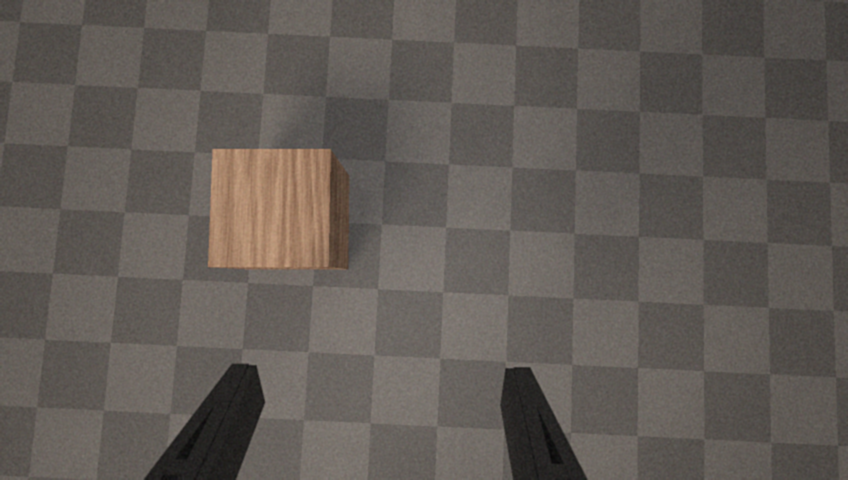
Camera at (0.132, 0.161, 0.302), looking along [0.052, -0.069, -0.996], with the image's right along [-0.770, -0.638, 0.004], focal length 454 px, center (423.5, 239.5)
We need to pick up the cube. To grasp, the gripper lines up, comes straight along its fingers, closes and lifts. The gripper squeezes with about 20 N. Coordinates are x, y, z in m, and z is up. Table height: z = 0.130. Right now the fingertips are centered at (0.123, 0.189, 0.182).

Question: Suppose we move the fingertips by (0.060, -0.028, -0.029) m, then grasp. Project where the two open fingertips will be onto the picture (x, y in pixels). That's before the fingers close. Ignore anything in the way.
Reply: (212, 176) and (398, 179)

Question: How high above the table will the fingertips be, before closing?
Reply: 0.023 m

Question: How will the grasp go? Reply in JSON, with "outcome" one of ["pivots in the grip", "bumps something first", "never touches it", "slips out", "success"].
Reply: {"outcome": "success"}
